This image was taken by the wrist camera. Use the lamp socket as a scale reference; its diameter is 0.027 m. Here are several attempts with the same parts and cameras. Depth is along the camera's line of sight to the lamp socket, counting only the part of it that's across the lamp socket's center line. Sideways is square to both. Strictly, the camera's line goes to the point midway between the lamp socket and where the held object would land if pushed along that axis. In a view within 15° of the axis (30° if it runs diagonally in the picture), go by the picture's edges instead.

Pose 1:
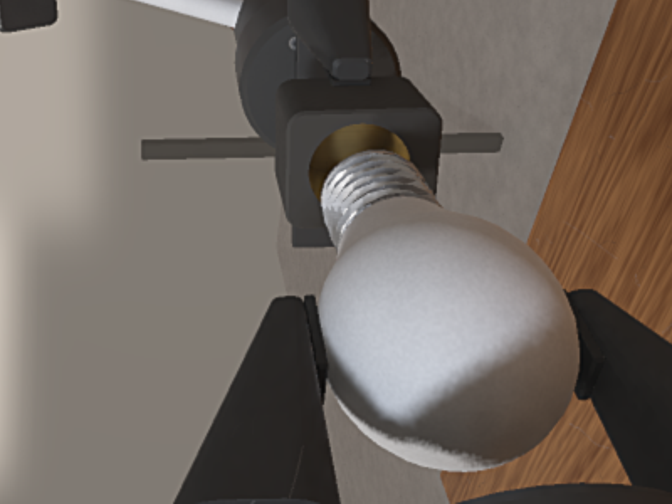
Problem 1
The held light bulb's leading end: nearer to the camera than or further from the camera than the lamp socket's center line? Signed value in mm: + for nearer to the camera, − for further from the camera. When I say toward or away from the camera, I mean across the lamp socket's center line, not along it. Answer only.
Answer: 0.0

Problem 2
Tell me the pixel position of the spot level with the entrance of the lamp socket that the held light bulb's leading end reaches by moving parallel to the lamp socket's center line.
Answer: (359, 170)

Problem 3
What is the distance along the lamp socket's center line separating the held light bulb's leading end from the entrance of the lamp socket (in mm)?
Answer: 13.8

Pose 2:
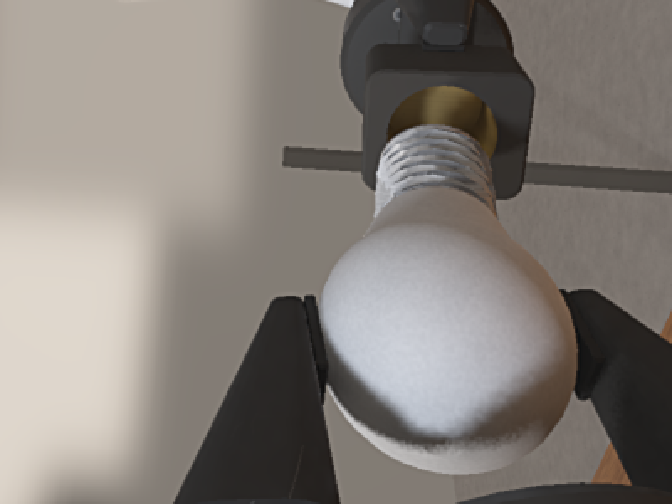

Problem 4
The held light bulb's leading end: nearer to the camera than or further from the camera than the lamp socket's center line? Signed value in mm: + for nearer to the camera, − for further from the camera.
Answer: -1.6

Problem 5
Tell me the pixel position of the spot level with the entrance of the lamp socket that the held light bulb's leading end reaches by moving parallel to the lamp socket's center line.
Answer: (428, 144)

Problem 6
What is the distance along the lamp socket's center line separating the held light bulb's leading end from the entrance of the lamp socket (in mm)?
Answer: 14.6

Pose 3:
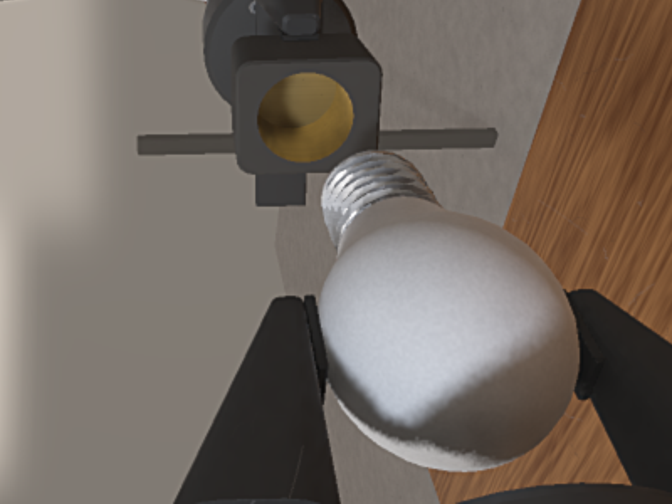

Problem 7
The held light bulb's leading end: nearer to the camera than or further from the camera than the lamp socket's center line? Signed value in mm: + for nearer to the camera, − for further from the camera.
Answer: -13.4

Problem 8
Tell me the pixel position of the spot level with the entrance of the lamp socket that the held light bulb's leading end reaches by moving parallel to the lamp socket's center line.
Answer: (347, 147)

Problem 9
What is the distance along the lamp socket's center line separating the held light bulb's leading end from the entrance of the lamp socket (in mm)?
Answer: 29.3

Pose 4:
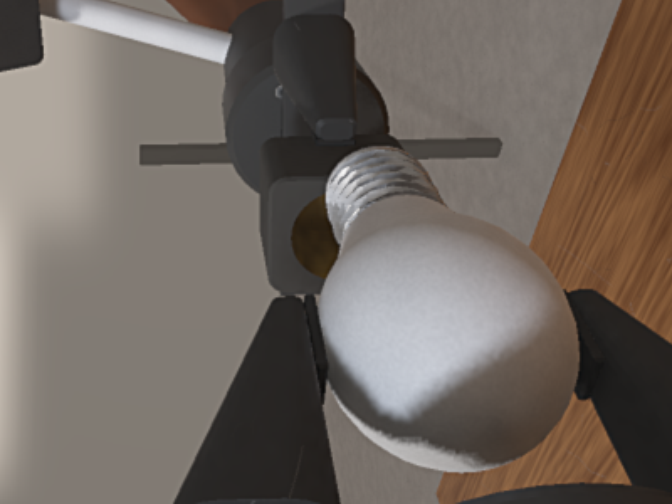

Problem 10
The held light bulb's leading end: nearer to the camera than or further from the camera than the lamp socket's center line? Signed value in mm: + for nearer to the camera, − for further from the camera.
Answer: 11.6

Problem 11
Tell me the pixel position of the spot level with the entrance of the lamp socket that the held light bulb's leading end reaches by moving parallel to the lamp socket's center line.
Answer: (371, 181)

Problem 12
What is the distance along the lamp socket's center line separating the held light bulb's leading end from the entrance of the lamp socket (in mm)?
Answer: 4.8

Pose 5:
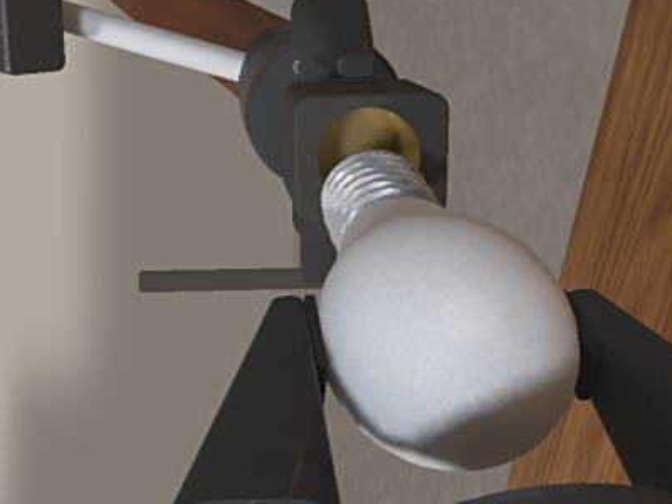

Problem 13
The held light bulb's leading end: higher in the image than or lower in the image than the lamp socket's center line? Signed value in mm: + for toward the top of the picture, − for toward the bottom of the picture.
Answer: -6.1

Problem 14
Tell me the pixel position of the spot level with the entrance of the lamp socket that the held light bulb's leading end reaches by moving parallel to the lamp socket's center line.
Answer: (359, 180)

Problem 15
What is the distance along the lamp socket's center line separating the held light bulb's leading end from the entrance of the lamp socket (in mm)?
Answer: 13.3

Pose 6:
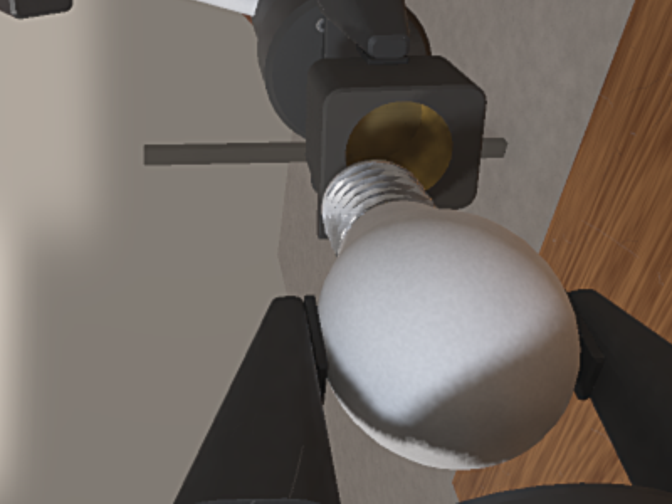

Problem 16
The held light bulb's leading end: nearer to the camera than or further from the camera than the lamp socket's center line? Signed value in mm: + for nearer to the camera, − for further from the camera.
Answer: -5.9

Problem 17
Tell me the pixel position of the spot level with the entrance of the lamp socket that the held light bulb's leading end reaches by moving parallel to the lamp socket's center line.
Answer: (365, 192)

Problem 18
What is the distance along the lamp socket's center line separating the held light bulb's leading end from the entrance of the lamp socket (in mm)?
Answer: 7.1

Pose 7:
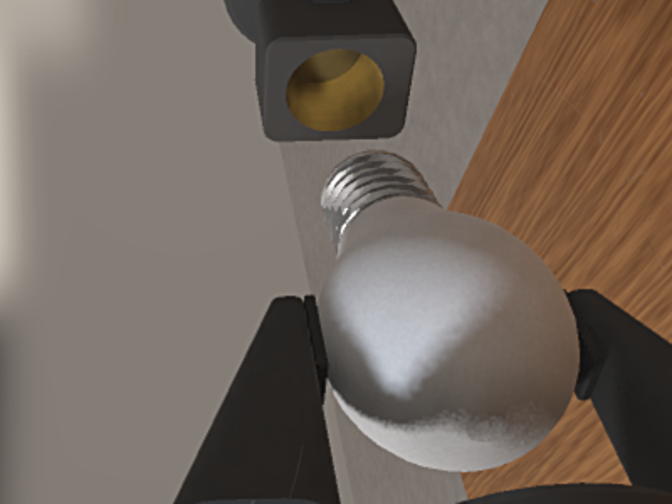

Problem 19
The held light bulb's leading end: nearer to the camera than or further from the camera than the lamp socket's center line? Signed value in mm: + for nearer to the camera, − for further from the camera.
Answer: -11.0

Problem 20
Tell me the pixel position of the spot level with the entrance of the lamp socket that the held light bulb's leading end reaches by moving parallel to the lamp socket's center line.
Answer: (346, 121)

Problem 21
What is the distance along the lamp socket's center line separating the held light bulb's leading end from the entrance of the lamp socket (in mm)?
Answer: 31.7

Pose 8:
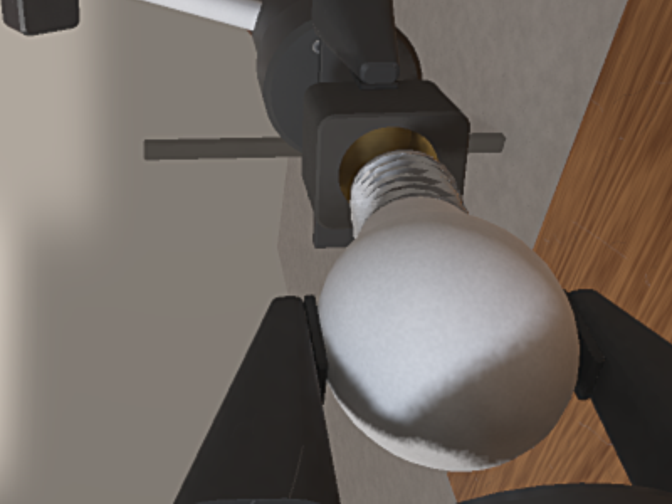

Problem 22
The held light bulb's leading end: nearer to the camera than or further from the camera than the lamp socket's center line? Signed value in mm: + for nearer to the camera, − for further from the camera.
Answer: 2.8

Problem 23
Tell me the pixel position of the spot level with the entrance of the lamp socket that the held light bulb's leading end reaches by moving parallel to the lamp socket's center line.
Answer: (384, 164)

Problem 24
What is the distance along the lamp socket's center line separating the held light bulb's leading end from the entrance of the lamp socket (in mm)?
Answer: 17.8
